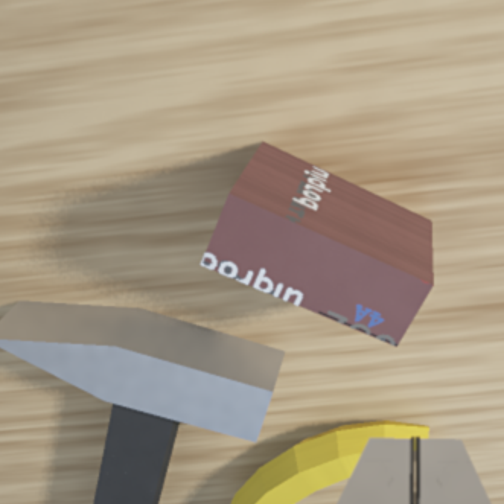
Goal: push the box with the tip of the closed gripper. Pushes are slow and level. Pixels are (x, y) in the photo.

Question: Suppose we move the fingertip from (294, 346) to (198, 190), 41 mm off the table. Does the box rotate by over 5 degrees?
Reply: Yes.
